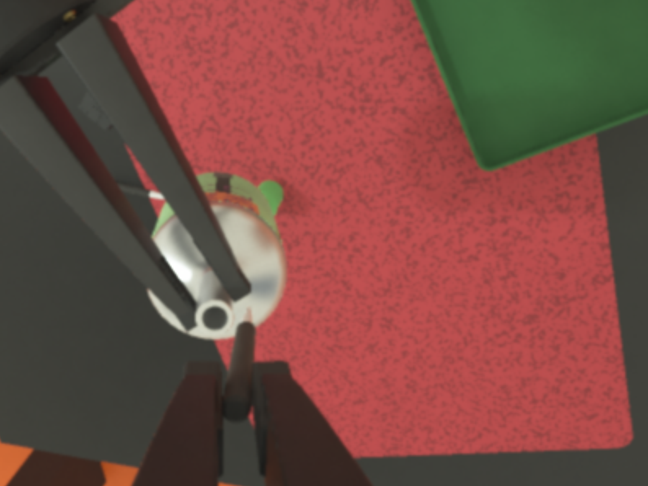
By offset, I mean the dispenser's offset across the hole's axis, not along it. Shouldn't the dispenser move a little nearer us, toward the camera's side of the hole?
No
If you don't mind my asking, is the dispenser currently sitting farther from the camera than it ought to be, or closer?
closer
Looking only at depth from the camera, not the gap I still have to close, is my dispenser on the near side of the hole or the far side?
It's on the near side.
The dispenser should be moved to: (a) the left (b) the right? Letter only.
a
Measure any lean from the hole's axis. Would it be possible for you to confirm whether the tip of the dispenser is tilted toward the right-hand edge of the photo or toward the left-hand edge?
It is tilted toward the right-hand edge.
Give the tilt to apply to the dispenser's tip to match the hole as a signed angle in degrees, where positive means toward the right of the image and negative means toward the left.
-3°
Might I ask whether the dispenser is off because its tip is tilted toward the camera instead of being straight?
No
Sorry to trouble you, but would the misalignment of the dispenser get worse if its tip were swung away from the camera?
Yes
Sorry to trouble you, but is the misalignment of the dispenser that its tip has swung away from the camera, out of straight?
Yes
